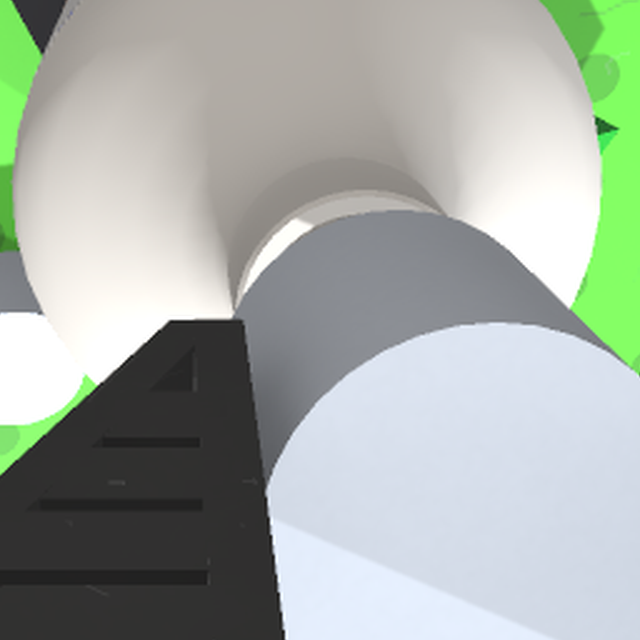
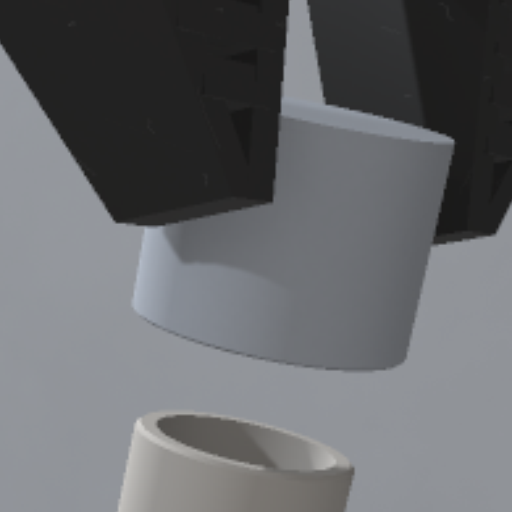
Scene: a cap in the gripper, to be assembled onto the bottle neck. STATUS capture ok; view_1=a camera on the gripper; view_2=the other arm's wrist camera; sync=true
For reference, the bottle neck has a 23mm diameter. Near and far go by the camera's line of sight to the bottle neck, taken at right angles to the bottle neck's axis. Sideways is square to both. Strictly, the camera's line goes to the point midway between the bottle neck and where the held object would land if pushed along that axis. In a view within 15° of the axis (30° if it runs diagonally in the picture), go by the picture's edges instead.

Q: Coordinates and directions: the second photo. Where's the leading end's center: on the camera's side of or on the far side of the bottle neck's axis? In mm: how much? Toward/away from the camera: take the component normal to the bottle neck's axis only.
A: Far side, 0.1 mm

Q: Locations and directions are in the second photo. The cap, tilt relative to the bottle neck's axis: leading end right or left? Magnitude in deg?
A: Right, 1°

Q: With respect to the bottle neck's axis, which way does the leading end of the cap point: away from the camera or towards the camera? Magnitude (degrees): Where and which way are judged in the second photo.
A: Away, 3°
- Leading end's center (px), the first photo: (388, 375)
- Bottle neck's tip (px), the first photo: (362, 313)
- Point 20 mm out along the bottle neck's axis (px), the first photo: (413, 427)
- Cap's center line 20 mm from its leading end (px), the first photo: (470, 518)
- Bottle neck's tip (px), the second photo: (246, 441)
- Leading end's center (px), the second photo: (269, 331)
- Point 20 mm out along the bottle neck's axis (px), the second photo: (288, 249)
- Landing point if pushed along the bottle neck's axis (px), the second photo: (245, 441)
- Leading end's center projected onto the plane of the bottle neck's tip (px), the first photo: (362, 314)
